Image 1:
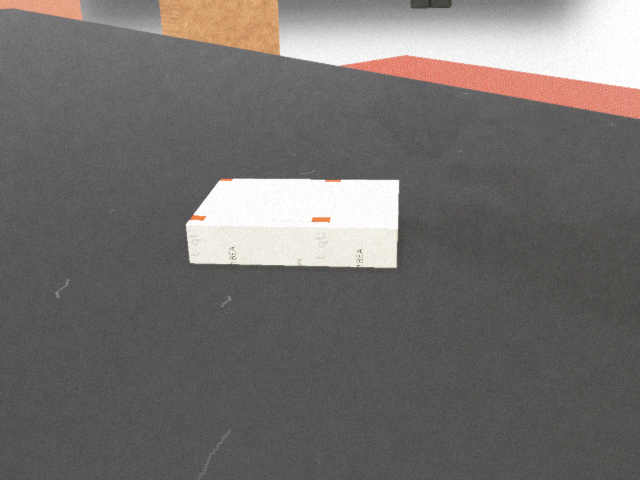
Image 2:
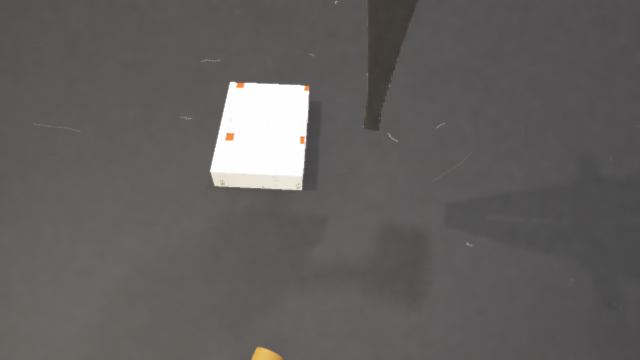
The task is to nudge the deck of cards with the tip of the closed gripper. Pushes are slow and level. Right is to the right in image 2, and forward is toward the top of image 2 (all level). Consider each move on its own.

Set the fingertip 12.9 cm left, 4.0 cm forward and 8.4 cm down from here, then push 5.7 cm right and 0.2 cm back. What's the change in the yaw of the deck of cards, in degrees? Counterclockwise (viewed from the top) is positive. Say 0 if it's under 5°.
24

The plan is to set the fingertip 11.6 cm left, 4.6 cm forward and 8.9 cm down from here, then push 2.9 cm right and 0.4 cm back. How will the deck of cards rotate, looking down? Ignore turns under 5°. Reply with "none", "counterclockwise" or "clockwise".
counterclockwise

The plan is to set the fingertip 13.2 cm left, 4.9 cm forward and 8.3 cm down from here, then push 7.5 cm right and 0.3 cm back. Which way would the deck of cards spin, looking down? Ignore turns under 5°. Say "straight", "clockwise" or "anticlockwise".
anticlockwise

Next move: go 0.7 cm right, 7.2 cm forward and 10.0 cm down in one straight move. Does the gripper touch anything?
Yes

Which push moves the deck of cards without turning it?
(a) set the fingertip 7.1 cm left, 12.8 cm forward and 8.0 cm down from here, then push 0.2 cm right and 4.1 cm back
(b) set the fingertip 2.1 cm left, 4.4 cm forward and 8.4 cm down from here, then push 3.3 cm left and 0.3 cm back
(a)
